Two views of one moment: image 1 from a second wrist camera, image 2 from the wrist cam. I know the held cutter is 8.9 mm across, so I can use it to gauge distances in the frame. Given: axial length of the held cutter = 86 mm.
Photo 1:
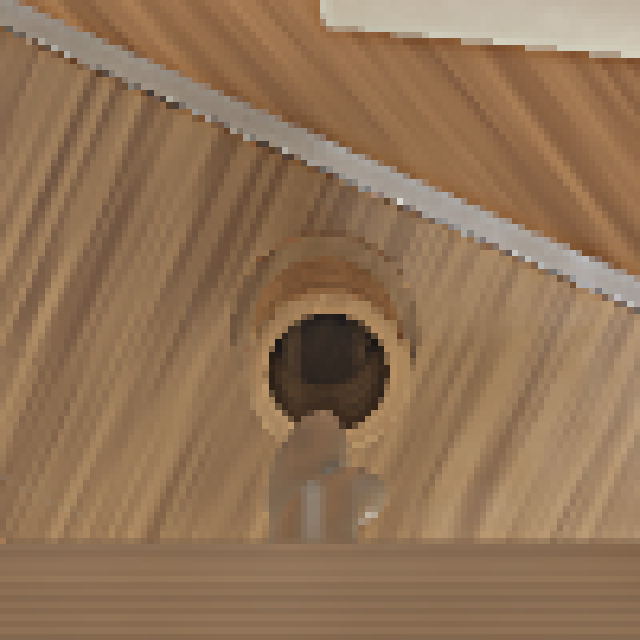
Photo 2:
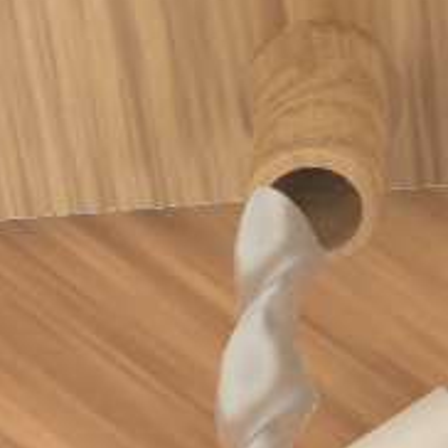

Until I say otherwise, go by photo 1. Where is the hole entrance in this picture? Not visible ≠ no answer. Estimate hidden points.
[328, 373]
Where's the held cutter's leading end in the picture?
[325, 463]
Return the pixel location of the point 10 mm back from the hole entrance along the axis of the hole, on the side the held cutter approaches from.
[329, 396]
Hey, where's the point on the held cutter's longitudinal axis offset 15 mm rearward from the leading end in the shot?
[327, 511]
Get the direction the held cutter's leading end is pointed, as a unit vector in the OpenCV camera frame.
[0.00, -0.17, 0.99]
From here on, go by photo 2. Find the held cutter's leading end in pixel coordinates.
[284, 220]
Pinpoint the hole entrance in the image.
[313, 210]
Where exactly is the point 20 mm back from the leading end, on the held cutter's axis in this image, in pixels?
[273, 338]
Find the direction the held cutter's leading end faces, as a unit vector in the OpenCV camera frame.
[0.06, -0.48, 0.87]
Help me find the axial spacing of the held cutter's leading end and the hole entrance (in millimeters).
10.0
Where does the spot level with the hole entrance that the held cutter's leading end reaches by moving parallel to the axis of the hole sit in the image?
[288, 168]
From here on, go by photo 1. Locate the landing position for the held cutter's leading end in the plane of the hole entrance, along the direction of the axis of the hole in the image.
[323, 436]
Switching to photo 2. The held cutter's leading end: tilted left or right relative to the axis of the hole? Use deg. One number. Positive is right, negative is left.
0.0
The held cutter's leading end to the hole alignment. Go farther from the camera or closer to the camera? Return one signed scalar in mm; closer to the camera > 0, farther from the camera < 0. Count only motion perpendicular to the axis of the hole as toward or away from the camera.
-4.7
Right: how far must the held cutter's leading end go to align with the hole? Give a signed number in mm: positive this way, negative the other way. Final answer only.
2.8
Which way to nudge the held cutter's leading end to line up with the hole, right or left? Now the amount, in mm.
2.8 mm right
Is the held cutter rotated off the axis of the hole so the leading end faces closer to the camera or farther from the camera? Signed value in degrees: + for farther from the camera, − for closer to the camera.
0.0
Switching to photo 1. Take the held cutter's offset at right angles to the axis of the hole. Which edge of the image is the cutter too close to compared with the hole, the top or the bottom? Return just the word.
bottom
